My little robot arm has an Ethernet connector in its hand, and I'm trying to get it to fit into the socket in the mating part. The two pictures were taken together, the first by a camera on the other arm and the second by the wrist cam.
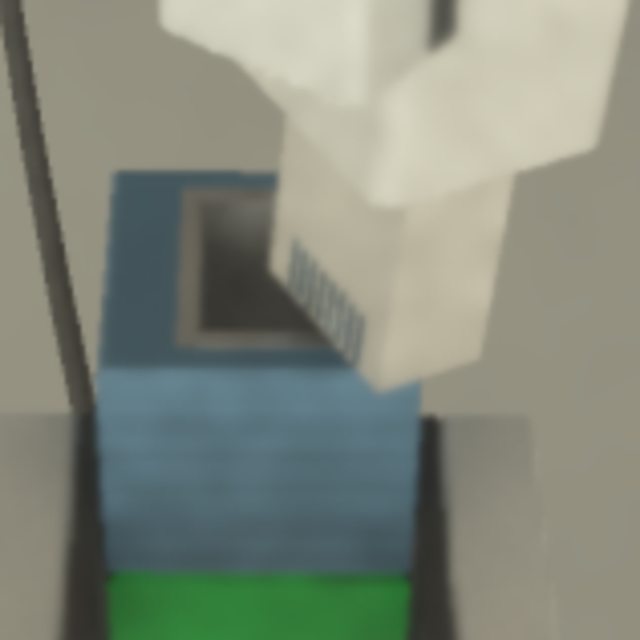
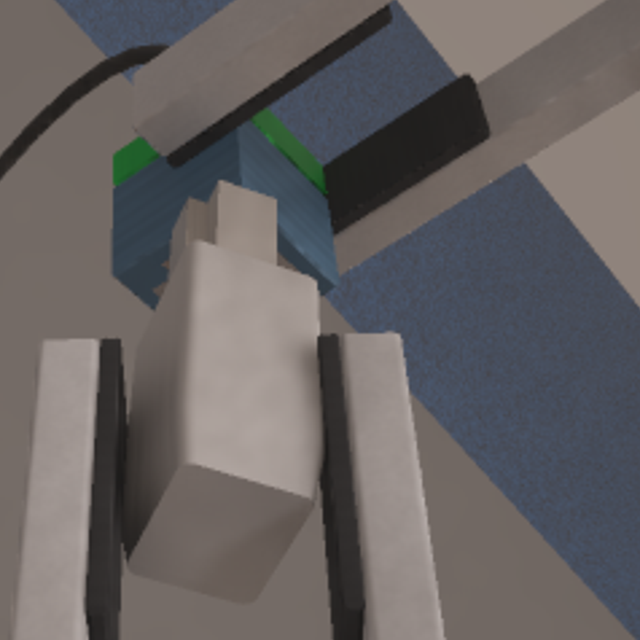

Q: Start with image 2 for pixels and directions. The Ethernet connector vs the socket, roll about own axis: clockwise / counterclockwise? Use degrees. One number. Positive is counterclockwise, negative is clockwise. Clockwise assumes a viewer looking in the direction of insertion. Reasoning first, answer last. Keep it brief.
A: Across its tip, its midline runs from [189, 216] to [265, 241]
Matched to the socket, that would run from [202, 202] to [252, 254]
So it's rolled about 30° counterclockwise
Answer: 30

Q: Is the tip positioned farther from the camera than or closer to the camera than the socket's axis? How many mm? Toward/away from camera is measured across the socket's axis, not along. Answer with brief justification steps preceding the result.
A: Image 2: tip at [227, 228], socket at [226, 282]
Image 1: tip at [372, 316], socket at [259, 265]
Let g be the gap along the axis, d the offset away from image 2's camera, and s the offset to the right in image 2
s ≈ 0.5 mm
In image 2 it looks -5.7 mm out along the axis: 0.66 g + 0.75 d = -5.7
In image 1 it looks 6.3 mm across the axis (right is positive): -0.82 d - 0.58 s = 6.3
Solving: g = 0.5 mm, d = -8.0 mm
Answer: 8.0 mm closer

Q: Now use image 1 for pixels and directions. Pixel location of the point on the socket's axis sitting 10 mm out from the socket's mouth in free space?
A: [259, 126]

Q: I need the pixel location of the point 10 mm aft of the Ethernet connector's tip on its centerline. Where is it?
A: [393, 173]

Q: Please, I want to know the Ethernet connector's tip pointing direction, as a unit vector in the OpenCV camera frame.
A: [-0.07, 0.77, 0.64]

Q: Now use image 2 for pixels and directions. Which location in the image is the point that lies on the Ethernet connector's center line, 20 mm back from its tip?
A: [224, 349]

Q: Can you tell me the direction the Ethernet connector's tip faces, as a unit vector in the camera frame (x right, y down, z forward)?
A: [0.02, -0.62, 0.78]

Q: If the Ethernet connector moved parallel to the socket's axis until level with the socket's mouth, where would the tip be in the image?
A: [227, 225]

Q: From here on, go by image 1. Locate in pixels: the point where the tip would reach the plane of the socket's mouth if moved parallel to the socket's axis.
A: [372, 324]
